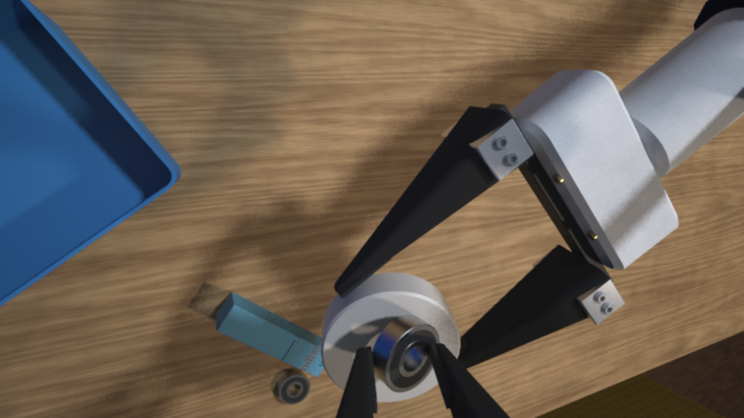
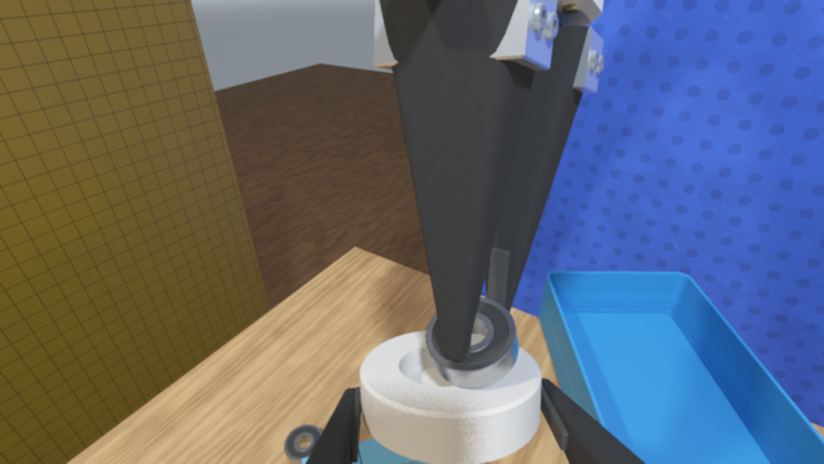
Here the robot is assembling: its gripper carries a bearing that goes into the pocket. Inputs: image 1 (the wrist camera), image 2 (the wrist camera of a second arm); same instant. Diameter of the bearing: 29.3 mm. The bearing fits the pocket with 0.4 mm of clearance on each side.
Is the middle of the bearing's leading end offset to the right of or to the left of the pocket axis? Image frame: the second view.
Right

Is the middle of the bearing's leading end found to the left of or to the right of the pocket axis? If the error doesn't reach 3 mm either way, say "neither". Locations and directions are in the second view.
Right

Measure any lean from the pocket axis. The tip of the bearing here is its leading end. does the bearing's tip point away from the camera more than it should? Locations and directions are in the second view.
yes

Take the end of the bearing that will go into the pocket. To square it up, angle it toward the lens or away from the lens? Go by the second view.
Toward the lens

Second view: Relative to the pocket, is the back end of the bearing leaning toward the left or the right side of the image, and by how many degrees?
Toward the left side, 10 degrees

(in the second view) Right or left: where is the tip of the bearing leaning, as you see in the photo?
right

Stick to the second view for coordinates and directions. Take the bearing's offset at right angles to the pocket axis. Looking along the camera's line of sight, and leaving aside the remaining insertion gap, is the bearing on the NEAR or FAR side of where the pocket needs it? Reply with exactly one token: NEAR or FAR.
NEAR

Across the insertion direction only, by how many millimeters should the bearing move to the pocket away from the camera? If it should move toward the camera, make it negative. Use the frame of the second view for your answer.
+5 mm
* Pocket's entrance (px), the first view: (397, 354)
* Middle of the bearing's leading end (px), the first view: (399, 347)
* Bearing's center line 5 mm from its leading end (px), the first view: (407, 353)
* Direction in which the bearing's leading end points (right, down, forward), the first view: [-0.59, -0.23, 0.78]
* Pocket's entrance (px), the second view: (441, 364)
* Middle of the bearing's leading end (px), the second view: (473, 347)
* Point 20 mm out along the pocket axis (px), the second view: (440, 310)
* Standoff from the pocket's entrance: 9 mm
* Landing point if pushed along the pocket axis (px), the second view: (473, 373)
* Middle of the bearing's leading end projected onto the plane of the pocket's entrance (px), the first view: (396, 332)
